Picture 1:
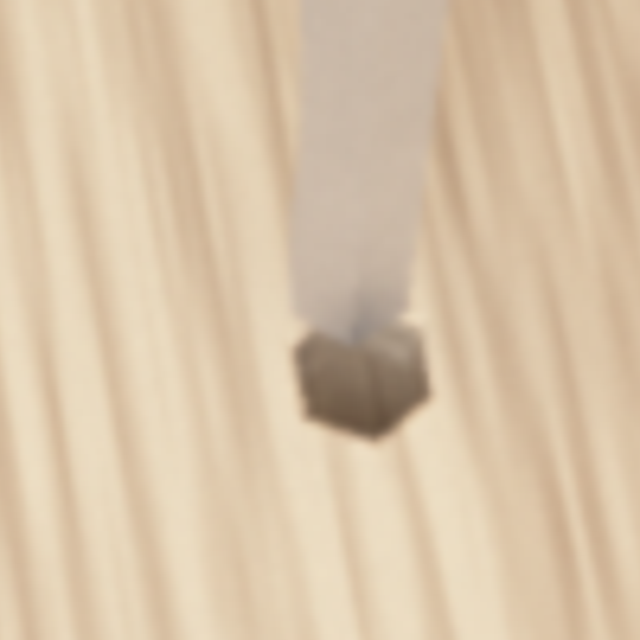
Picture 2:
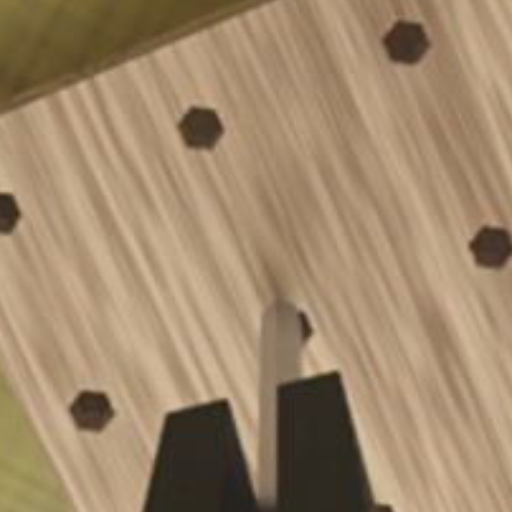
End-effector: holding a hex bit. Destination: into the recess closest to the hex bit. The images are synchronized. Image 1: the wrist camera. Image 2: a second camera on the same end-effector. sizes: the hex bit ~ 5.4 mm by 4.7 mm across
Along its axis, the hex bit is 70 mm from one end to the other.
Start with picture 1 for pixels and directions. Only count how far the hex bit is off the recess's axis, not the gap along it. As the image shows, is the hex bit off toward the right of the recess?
No
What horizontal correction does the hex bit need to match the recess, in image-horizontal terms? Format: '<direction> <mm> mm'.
right 1 mm
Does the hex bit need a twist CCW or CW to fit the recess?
It needs a 9° twist CCW.
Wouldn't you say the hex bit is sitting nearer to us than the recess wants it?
No
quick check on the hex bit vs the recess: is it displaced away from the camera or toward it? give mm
away from the camera, 3 mm
